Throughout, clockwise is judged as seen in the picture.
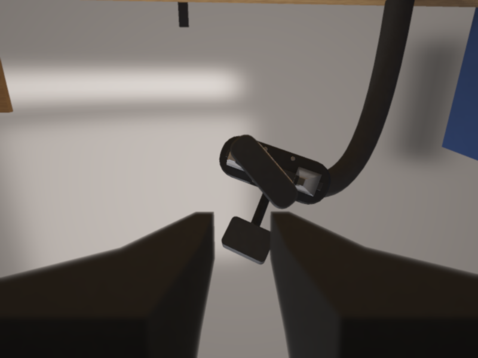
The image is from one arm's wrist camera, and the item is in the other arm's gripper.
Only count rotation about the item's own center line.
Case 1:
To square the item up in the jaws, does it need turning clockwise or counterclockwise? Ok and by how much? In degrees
counterclockwise, 29.8°
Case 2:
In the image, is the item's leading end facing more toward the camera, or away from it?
toward
